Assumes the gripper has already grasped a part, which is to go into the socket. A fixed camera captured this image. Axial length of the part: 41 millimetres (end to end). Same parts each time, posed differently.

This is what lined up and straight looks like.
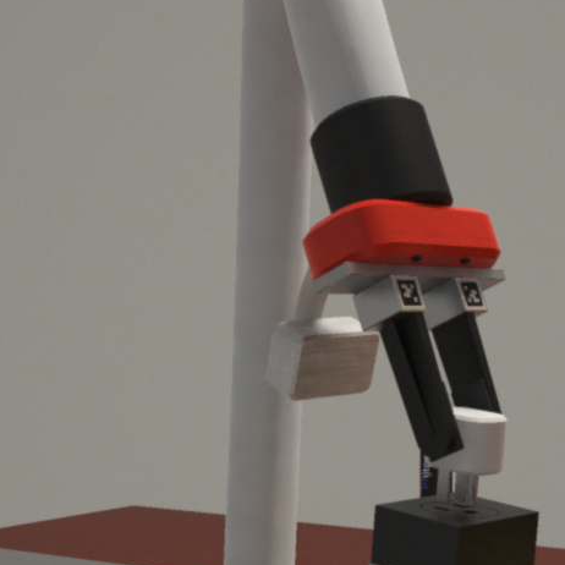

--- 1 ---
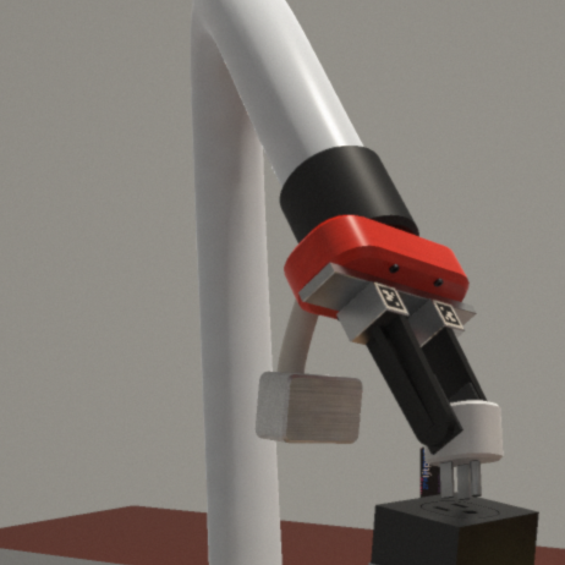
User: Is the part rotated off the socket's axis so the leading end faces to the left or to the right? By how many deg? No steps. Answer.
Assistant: 8° right

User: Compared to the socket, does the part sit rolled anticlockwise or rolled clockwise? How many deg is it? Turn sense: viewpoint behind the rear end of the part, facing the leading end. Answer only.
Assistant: 3° anticlockwise

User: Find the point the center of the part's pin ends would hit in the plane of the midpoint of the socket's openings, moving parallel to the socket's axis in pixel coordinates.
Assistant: [464, 509]

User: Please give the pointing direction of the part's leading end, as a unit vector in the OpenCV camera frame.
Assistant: [0.04, 0.98, -0.20]

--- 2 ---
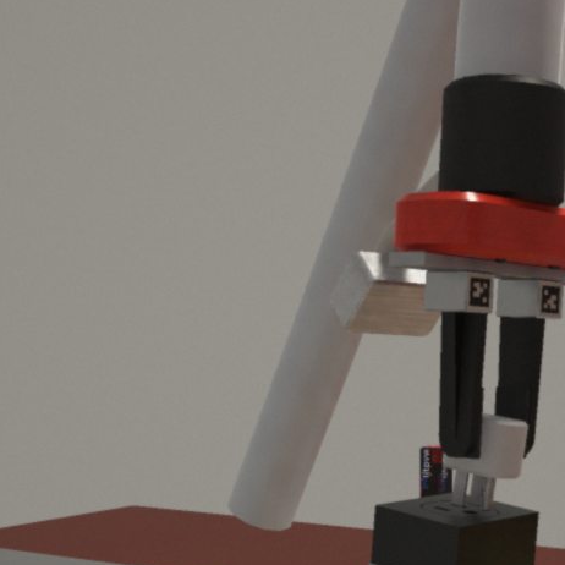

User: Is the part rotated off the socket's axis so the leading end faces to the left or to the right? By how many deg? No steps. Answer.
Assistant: 4° left

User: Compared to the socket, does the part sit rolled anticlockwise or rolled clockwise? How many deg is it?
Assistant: 0°

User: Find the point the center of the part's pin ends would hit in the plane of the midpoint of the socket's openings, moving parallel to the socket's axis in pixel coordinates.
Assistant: [475, 512]

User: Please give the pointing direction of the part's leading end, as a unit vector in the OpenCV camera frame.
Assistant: [-0.15, 0.99, 0.04]

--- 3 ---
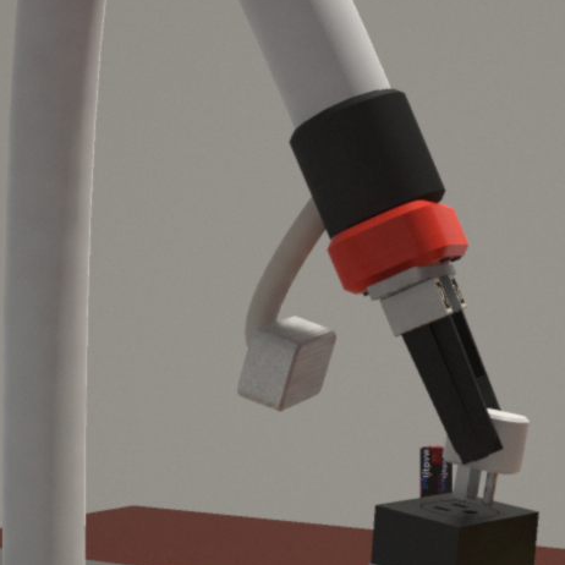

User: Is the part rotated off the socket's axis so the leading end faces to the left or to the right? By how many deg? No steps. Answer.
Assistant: 5° left

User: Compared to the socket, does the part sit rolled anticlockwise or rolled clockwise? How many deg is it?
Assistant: 15° anticlockwise

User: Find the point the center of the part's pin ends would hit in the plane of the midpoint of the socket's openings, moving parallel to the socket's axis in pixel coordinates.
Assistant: [474, 509]

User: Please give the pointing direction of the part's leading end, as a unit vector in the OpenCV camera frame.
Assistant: [-0.17, 0.98, 0.06]

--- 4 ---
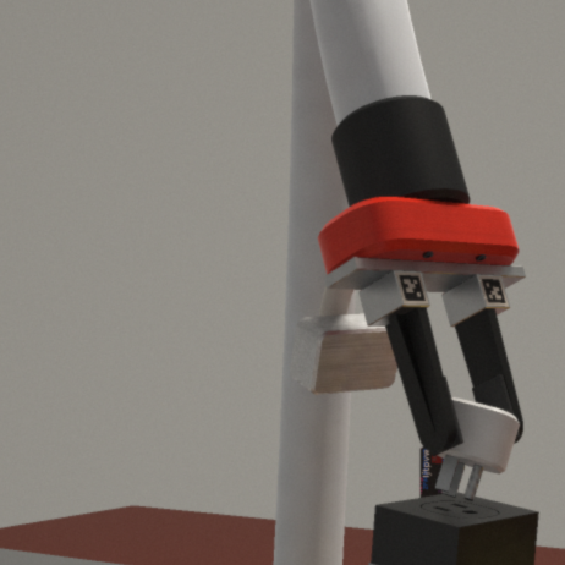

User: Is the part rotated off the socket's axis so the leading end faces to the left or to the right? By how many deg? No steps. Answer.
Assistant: 13° left

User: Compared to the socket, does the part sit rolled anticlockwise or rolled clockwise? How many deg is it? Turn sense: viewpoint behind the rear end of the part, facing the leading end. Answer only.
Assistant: 21° anticlockwise

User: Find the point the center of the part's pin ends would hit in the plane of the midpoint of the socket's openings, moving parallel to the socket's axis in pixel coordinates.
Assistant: [454, 509]

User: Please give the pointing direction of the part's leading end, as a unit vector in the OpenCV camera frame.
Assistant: [-0.31, 0.93, -0.18]

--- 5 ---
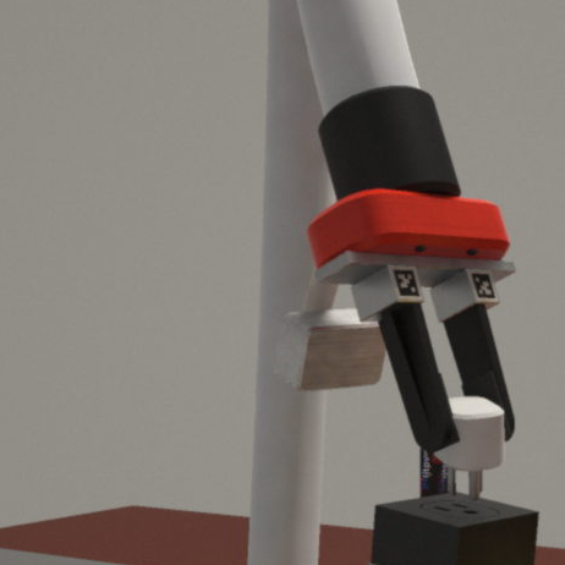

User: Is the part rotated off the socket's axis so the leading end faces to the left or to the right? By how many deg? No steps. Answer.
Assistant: 5° right

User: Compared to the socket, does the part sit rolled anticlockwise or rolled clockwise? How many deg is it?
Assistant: 30° clockwise

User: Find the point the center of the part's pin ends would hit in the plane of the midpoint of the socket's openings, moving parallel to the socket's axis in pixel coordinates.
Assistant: [468, 511]

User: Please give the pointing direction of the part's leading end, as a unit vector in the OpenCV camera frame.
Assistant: [0.02, 0.98, 0.22]

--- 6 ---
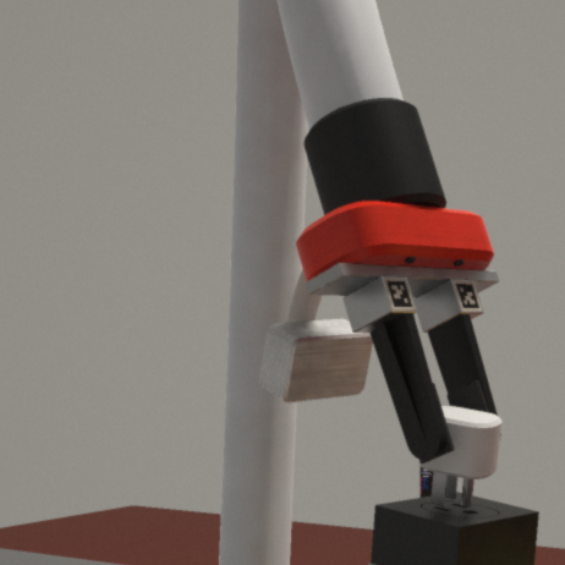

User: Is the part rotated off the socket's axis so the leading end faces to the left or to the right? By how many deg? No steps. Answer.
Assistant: 1° left

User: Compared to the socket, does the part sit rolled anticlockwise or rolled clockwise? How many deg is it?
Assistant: 17° anticlockwise

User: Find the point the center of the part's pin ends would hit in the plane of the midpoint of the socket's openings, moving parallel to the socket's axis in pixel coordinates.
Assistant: [453, 507]

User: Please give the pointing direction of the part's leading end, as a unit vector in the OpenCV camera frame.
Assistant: [-0.09, 0.98, 0.20]

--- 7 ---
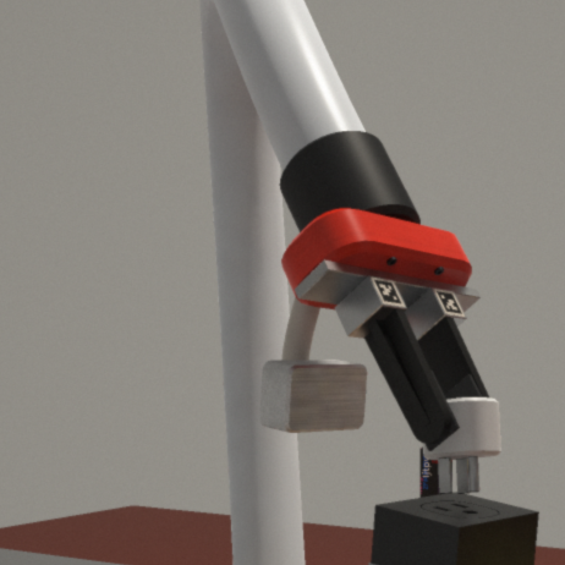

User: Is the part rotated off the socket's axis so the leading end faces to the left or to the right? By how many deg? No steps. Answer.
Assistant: 8° right

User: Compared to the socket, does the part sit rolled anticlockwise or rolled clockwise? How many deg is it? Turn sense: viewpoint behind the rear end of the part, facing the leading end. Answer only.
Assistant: 0°

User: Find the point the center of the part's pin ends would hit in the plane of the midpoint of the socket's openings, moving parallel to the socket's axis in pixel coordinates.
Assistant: [462, 508]

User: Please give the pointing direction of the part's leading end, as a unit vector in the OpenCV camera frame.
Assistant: [0.04, 0.99, -0.13]
